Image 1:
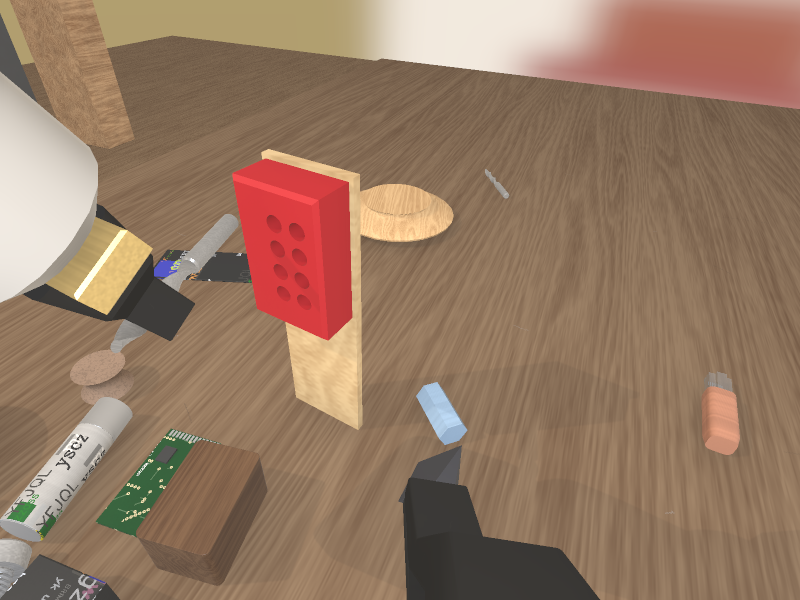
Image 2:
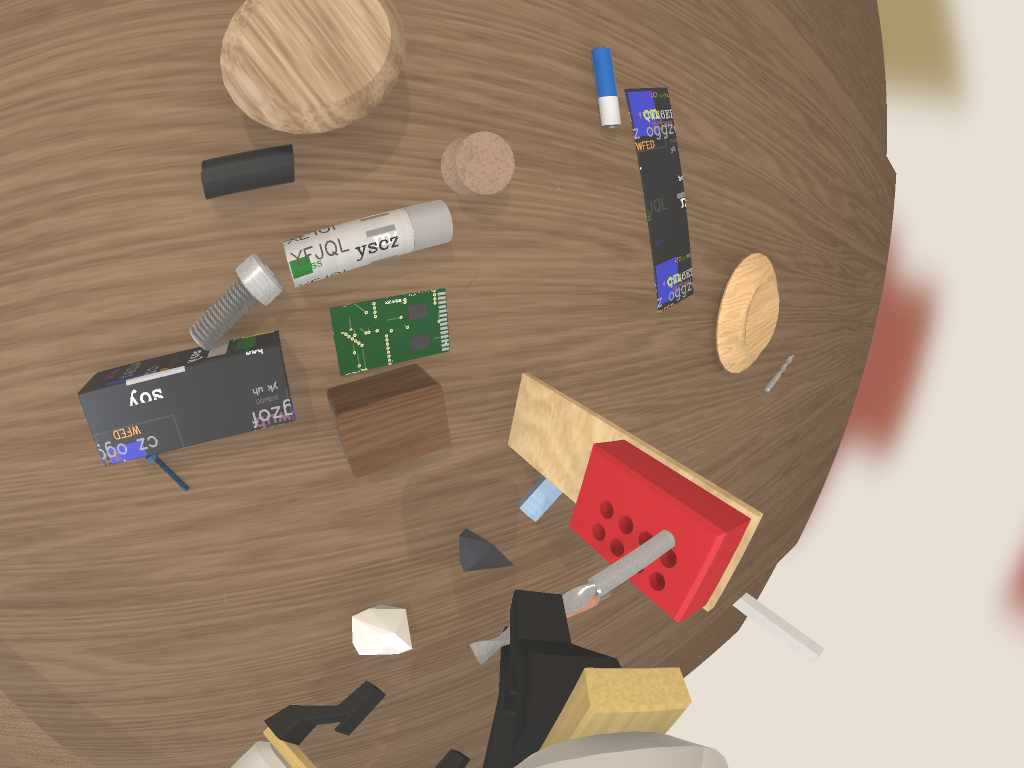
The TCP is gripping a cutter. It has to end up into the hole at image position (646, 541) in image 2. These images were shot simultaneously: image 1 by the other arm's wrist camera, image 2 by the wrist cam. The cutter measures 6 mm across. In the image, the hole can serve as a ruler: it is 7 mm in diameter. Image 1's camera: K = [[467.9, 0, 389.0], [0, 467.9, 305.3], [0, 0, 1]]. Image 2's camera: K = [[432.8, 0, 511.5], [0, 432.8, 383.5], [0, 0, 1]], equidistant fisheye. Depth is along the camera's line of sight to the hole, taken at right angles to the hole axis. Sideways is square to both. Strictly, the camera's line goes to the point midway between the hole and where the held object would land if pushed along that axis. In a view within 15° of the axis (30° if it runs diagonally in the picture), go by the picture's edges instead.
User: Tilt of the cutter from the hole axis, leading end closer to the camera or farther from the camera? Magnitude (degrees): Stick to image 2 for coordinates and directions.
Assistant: 17 degrees closer
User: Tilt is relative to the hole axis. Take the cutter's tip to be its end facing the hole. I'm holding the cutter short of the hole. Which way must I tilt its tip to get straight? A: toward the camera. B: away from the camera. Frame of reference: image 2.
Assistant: B
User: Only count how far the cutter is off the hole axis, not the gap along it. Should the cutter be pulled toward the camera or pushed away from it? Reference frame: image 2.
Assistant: pushed
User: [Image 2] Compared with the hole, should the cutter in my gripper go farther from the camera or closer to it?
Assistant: It should go farther from the camera.
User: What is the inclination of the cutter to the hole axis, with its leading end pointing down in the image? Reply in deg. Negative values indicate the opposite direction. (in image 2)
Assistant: -11
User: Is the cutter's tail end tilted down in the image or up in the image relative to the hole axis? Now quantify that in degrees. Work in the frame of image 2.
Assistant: 11 degrees down
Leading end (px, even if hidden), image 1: (231, 220)
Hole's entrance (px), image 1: (277, 249)
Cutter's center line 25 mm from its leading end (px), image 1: (195, 259)
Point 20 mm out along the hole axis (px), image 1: (237, 274)
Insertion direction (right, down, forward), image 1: [0.51, -0.52, 0.68]
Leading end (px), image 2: (669, 537)
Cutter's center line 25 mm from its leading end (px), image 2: (604, 581)
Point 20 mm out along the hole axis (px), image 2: (604, 556)
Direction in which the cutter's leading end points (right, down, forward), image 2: [0.86, -0.32, 0.40]
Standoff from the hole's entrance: 8.3 mm
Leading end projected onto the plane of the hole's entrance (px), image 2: (685, 530)
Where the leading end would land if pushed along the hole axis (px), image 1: (248, 211)
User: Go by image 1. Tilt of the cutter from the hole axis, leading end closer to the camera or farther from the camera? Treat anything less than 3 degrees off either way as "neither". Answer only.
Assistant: Farther
